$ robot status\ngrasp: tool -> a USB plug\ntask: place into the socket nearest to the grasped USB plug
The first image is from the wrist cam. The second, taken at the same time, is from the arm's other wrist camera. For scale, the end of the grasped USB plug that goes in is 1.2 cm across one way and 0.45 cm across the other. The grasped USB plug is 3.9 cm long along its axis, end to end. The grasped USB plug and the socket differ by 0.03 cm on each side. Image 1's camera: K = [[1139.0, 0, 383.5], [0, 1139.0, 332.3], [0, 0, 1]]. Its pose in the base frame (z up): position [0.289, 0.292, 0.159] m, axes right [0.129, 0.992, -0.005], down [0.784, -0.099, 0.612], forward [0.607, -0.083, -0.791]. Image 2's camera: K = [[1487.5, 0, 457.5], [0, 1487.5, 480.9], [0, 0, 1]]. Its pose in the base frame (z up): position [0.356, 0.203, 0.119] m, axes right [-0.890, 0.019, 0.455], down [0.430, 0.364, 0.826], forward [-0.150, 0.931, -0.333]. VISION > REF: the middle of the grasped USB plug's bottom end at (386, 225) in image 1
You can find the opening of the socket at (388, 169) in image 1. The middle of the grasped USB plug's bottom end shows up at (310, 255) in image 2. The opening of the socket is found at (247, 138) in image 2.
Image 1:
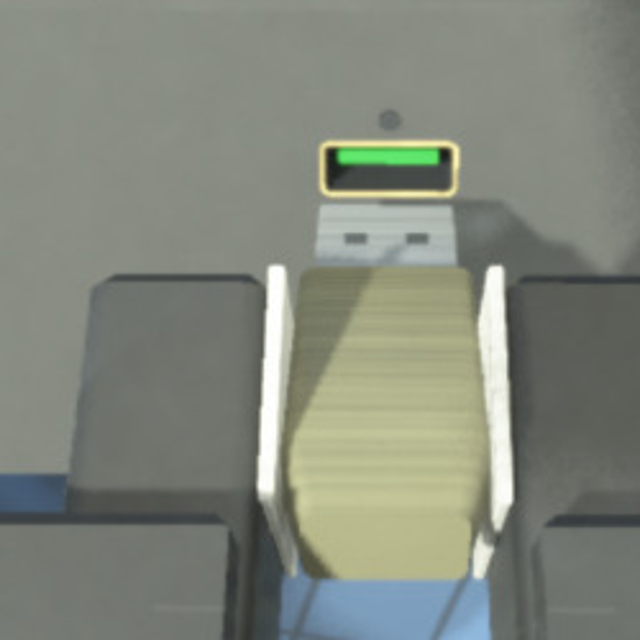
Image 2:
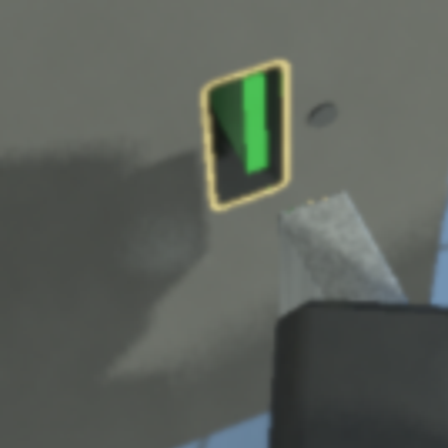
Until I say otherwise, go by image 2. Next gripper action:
It's lined up and straight, so push it straight in.
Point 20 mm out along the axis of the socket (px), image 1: (388, 288)
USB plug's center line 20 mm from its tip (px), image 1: (386, 364)
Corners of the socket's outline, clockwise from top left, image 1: (323, 145), (454, 146), (452, 192), (324, 191)
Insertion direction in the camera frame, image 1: [0.01, -0.61, 0.79]
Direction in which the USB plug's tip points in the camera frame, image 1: [0.00, -0.61, 0.79]
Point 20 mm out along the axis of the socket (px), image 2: (381, 383)
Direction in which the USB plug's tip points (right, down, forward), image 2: [-0.45, -0.83, 0.33]
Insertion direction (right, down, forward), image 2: [-0.45, -0.83, 0.33]
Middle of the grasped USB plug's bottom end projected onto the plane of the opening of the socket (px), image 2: (245, 137)
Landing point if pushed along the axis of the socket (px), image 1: (386, 170)
